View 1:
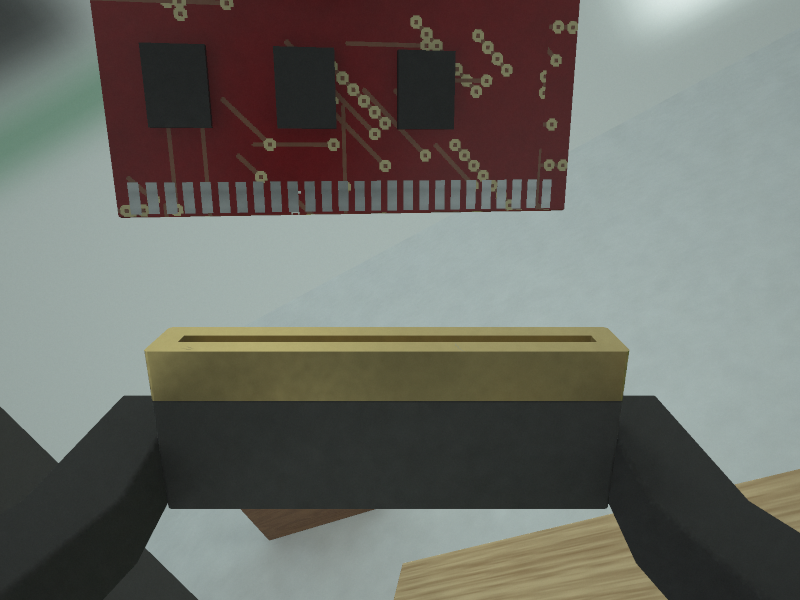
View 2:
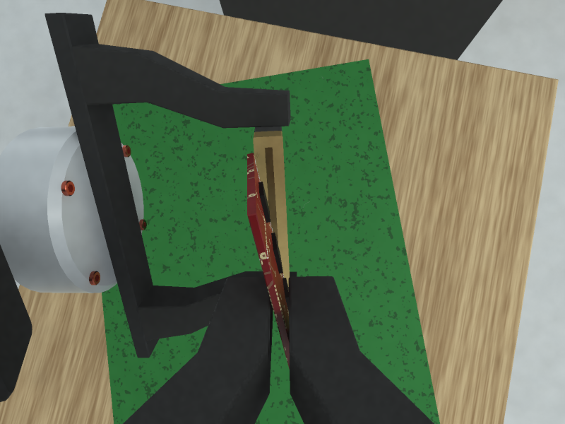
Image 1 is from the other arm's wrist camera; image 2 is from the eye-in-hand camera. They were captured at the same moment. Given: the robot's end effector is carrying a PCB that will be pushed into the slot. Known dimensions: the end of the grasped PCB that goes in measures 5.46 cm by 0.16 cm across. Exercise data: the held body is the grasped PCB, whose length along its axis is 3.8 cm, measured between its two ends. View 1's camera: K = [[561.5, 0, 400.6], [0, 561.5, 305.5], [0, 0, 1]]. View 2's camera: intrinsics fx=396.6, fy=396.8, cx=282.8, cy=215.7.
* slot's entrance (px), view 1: (387, 338)
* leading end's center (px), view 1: (354, 213)
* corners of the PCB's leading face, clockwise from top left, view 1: (125, 218), (129, 216), (553, 209), (558, 210)
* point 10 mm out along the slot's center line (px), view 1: (386, 266)
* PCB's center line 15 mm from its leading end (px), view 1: (351, 84)
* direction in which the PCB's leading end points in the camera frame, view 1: [0.00, 0.96, 0.26]
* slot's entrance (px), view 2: (273, 230)
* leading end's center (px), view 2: (273, 244)
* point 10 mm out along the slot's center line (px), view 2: (274, 244)
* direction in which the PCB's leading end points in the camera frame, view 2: [-0.08, -0.42, 0.90]
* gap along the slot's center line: 16.8 mm
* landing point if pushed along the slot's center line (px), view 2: (272, 218)
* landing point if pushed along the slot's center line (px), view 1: (357, 338)
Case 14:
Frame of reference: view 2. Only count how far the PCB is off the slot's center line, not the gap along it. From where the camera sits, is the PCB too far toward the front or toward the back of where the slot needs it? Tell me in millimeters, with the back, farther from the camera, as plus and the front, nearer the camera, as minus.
-4.0 mm
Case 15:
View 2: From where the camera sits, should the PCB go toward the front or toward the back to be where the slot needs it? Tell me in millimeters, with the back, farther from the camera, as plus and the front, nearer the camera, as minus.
+4.0 mm
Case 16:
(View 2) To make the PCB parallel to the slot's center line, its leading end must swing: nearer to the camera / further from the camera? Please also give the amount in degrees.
0 degrees
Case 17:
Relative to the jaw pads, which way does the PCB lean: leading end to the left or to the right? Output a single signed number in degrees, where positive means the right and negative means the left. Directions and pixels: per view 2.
-5
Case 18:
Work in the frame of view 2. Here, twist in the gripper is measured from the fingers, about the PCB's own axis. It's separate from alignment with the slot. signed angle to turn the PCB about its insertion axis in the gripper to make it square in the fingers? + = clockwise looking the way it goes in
+11°
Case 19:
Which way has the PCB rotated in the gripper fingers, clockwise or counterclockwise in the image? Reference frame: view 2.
Counterclockwise
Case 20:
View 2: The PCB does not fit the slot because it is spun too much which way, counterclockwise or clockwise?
counterclockwise
